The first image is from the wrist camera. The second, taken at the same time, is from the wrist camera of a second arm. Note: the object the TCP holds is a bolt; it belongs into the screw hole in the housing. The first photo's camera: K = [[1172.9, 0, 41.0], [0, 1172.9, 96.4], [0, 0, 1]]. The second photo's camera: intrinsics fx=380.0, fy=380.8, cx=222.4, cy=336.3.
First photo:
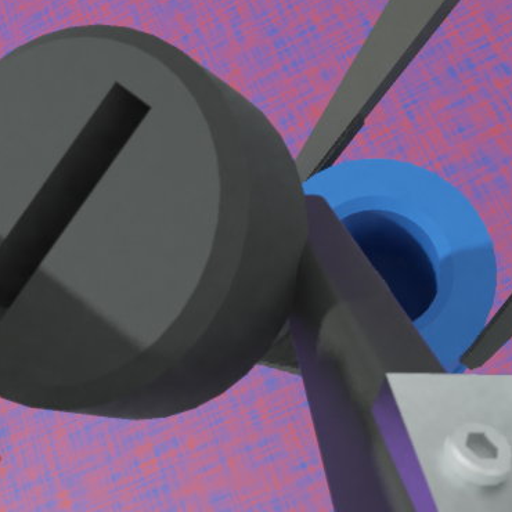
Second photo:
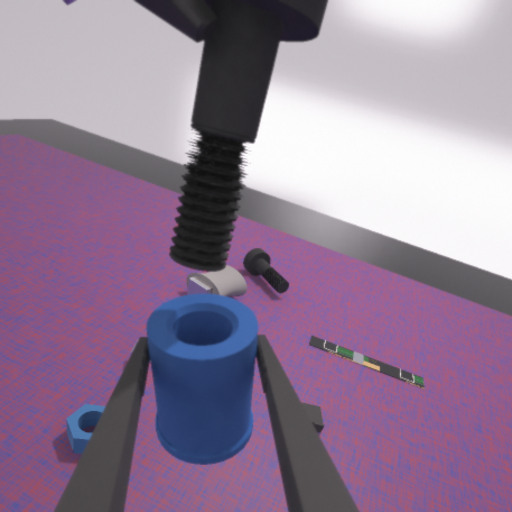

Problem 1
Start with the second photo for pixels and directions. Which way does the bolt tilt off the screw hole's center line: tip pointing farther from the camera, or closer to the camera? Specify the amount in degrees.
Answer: Closer, 9 degrees
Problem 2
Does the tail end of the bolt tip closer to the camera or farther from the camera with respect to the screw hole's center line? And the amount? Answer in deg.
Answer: Farther, 9 degrees
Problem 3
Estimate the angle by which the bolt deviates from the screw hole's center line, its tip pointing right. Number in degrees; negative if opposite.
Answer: -13
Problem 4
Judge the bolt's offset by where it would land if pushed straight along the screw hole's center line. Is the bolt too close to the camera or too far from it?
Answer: Too far
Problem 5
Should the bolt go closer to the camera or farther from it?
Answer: Closer
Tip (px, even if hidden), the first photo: [333, 316]
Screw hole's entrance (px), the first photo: [376, 267]
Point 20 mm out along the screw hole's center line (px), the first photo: [374, 246]
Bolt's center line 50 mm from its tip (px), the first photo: [198, 262]
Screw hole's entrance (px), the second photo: [202, 322]
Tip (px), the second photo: [197, 261]
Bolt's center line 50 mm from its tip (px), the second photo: [232, 87]
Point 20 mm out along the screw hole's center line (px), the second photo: [201, 269]
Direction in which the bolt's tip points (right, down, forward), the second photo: [-0.22, 0.86, 0.46]
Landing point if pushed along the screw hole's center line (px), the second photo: [198, 303]
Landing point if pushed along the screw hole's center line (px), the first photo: [338, 328]
